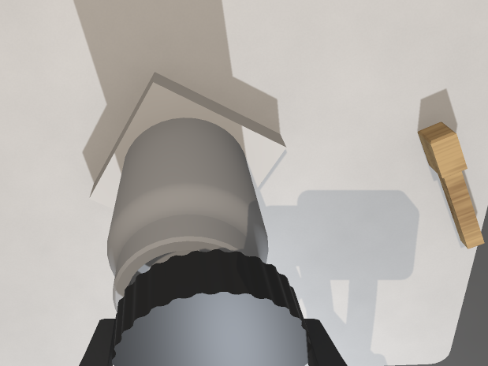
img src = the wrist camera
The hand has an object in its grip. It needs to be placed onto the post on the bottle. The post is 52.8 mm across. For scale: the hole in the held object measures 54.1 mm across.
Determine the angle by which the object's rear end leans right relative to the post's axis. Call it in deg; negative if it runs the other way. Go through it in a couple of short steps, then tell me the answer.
Leading end at (207, 316)
10 mm back along its center line: (210, 346)
If it were straight, that would be at (209, 344)
The difference has a component of 1.5 px right
At about 3.29 px/mm, that's 1.5 / 3.29 = 0.5 mm
Its rear end leans asin(0.5 / 10) = 3° that way, so its leading end points left
=> 3
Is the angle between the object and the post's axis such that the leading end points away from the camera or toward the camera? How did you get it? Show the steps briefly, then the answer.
If it were straight, the object would be seen about 50° from end-on
It's seen about 54° from end-on
Its rear end leans 54 - 50 = 4° away from the camera, so its leading end points toward the camera
=> Toward
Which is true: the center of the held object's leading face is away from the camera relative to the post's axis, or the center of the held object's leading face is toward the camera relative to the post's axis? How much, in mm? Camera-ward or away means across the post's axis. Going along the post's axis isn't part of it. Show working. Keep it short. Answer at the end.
Leading end at (207, 316), post at (189, 299)
Gap along the axis ≈ 7.8 mm
Pushed straight on, it lands at (205, 296)
Its miss has a component of 2.8 px toward the camera
Scale that way ≈ 2.18 px/mm
Offset = 2.8 / 2.18 = 1.3 mm
=> 1.3 mm toward
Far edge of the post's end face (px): (192, 351)
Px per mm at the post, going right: 2.9
